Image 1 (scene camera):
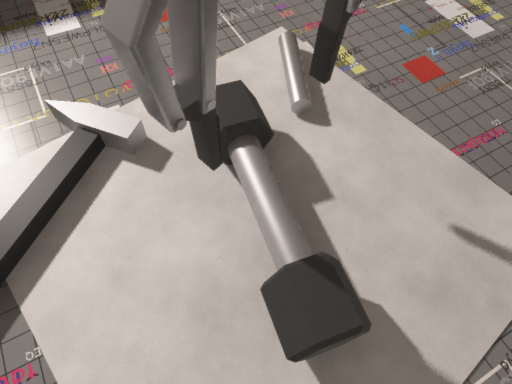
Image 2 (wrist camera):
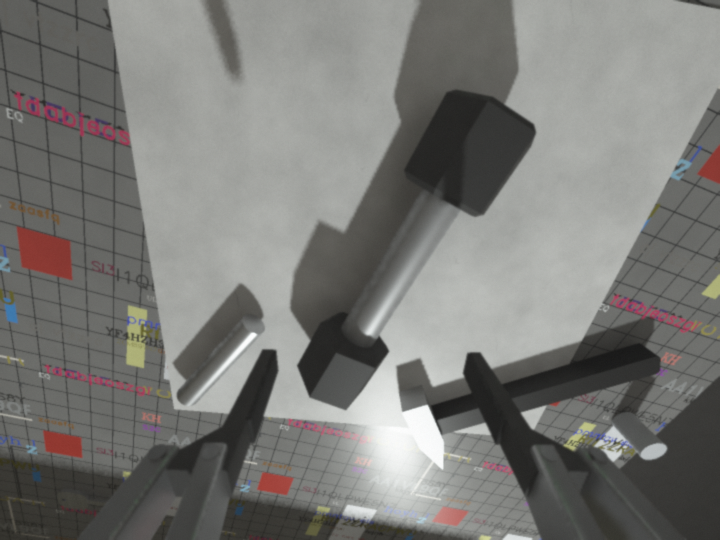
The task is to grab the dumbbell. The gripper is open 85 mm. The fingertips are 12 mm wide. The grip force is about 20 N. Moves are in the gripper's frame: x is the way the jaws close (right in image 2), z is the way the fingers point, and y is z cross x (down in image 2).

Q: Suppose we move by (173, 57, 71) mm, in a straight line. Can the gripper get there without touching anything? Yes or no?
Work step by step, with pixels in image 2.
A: Path of the gripper's tip: (372, 361) to (588, 359)
Height above the table: 78 mm to 7 mm
After 175 mm, a finger hits the hammer at (629, 364).
Answer: No

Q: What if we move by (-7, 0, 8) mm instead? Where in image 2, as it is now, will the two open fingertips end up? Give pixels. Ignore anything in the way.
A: (267, 347) and (444, 350)

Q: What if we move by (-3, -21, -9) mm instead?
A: (260, 334) and (474, 337)

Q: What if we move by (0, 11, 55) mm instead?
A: (300, 314) and (432, 316)

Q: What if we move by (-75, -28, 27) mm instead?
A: (131, 275) and (305, 279)

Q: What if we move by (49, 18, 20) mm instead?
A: (380, 361) and (534, 363)

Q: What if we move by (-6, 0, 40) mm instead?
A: (283, 312) and (430, 315)

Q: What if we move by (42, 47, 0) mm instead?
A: (365, 432) and (527, 433)

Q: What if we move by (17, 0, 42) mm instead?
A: (324, 311) and (469, 313)
